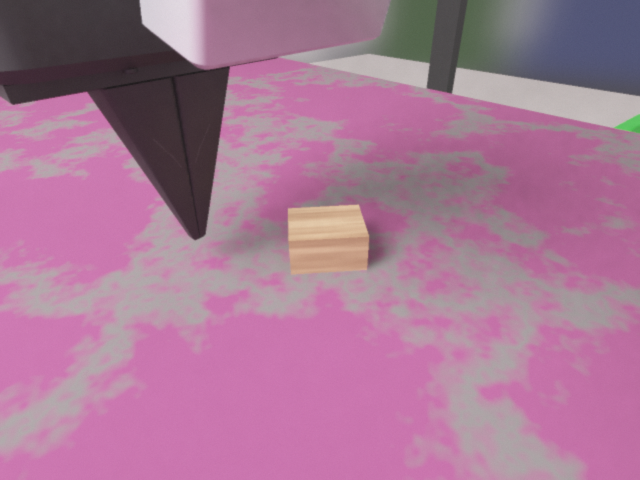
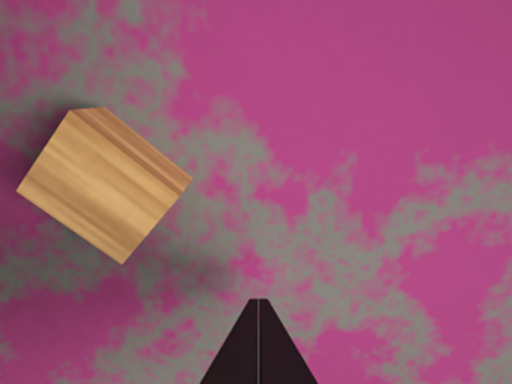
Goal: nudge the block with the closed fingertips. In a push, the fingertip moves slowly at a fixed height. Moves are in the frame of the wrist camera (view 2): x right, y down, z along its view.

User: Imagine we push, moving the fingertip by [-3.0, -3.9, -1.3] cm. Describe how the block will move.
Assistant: It slides, and turns counterclockwise by about 10° (seen from above).
